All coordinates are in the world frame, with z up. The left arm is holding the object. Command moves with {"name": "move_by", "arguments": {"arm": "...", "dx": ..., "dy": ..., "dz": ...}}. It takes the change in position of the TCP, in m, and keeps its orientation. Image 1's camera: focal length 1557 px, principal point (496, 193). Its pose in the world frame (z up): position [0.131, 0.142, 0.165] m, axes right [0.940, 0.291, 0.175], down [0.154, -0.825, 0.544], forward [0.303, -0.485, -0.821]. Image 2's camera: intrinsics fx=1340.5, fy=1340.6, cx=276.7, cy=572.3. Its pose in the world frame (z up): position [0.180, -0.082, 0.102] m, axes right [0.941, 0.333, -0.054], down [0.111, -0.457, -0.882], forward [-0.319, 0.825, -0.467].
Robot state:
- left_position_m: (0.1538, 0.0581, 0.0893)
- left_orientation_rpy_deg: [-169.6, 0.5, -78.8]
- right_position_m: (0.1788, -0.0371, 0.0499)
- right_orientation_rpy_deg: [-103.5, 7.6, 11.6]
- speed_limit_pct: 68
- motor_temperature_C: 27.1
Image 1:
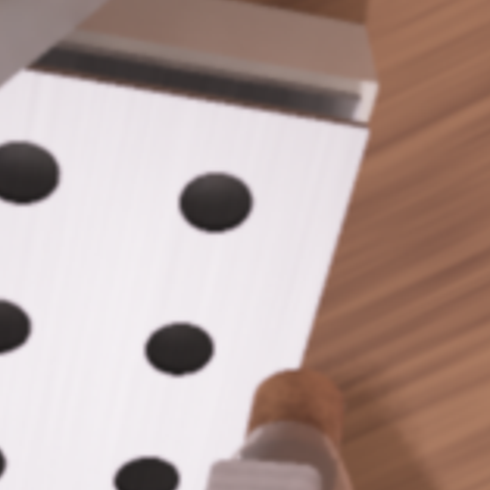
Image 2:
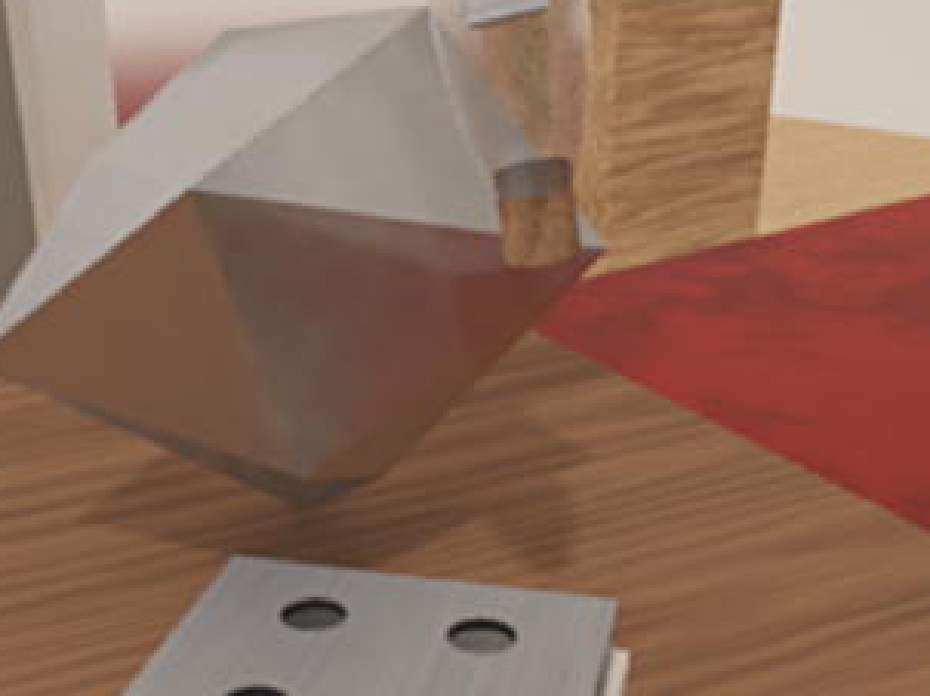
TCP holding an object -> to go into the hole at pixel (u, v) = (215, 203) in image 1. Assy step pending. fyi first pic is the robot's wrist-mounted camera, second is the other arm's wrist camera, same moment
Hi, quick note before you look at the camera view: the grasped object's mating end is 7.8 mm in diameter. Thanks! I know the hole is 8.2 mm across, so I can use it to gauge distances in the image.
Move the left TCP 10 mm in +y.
{"name": "move_by", "arguments": {"arm": "left", "dx": 0.0000, "dy": 0.0100, "dz": 0.0000}}

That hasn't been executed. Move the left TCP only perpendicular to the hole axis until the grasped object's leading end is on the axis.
{"name": "move_by", "arguments": {"arm": "left", "dx": -0.0041, "dy": -0.0084, "dz": 0.0000}}
